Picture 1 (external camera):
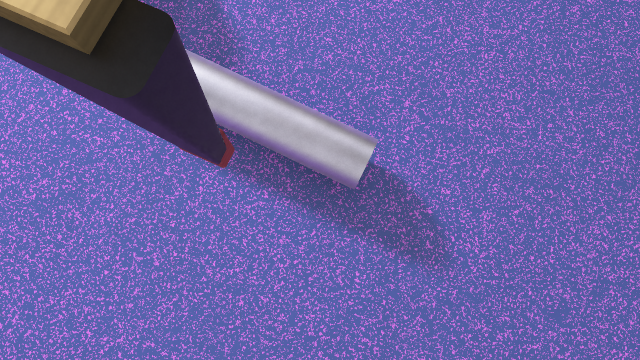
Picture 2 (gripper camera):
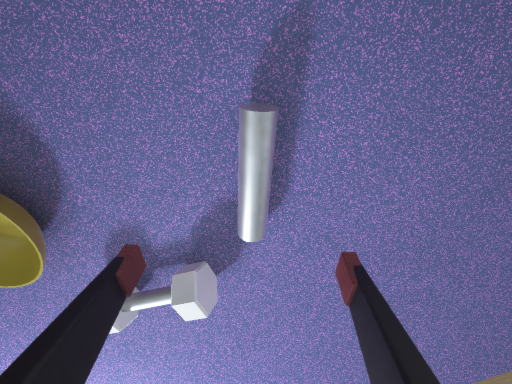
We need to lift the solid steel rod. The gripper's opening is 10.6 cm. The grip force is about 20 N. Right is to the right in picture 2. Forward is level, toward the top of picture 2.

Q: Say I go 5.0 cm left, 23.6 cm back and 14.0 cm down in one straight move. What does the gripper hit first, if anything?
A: The dumbbell
